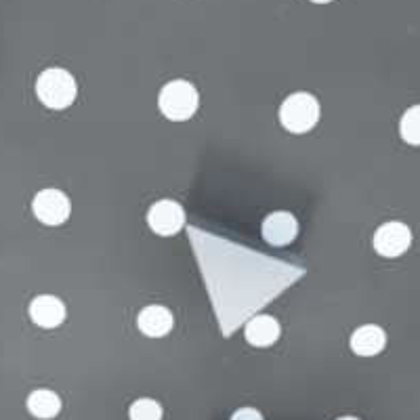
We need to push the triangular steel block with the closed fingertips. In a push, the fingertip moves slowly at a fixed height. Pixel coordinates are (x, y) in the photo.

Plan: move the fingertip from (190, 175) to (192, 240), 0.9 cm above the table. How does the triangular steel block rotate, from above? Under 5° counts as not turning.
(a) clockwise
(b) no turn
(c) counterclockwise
c

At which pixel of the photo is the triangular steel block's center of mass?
(236, 270)

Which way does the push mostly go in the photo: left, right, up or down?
down
